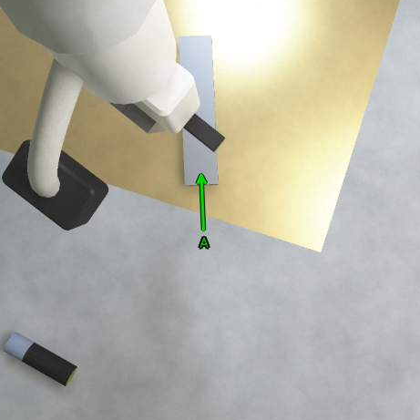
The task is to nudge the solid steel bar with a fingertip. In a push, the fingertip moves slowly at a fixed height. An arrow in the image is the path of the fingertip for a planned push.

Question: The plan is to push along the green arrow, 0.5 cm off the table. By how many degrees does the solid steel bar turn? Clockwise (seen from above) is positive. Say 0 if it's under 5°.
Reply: 0
